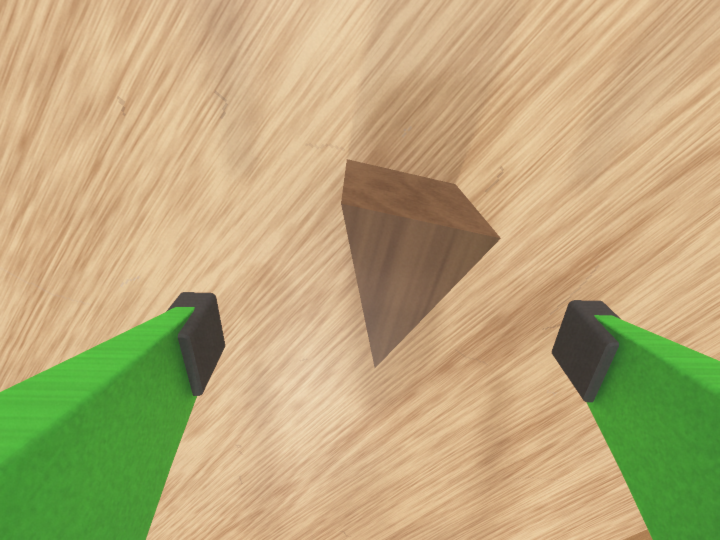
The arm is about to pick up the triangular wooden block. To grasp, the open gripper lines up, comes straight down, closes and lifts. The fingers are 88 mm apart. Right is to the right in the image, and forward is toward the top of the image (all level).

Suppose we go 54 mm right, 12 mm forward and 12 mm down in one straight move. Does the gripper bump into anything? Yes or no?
Yes
